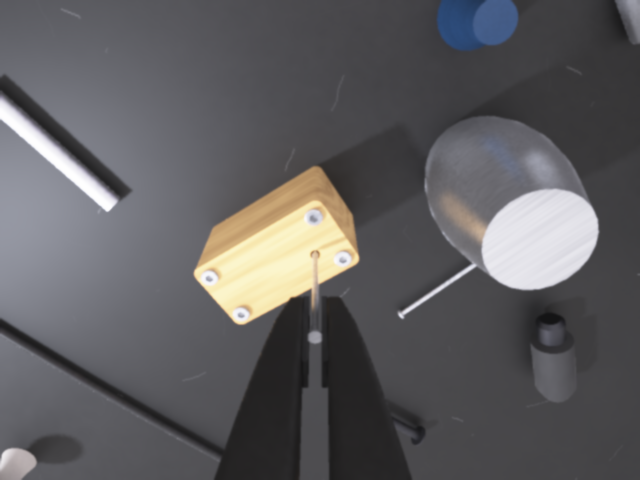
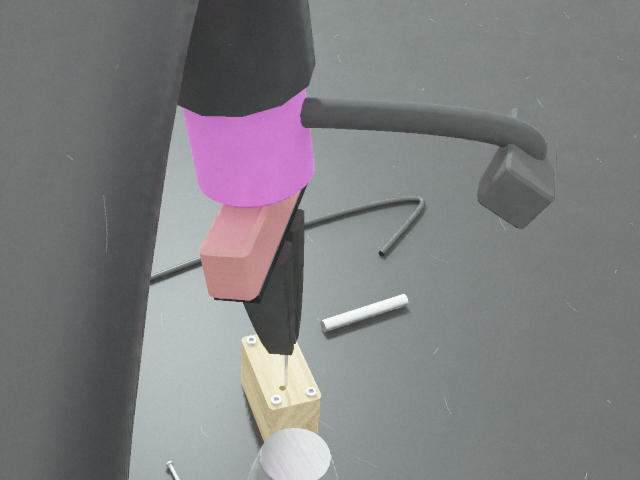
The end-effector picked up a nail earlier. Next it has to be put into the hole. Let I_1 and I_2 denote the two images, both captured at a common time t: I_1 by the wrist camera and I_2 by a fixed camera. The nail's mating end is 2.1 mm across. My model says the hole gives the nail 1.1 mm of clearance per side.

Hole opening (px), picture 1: (315, 254)
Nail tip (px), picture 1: (315, 250)
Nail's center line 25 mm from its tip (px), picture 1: (315, 287)
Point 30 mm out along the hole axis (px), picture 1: (314, 298)
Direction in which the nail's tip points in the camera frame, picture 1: [-0.01, -0.50, 0.87]
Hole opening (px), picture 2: (282, 388)
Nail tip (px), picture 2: (286, 388)
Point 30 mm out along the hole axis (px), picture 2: (284, 352)
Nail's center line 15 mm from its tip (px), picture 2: (286, 371)
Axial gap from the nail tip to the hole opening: 0.2 mm
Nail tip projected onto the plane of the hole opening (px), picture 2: (286, 388)
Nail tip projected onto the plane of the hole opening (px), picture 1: (315, 250)

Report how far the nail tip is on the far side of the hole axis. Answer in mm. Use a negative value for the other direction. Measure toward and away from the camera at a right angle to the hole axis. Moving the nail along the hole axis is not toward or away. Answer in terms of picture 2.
-0.5

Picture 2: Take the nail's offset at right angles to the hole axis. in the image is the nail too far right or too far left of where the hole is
too far right
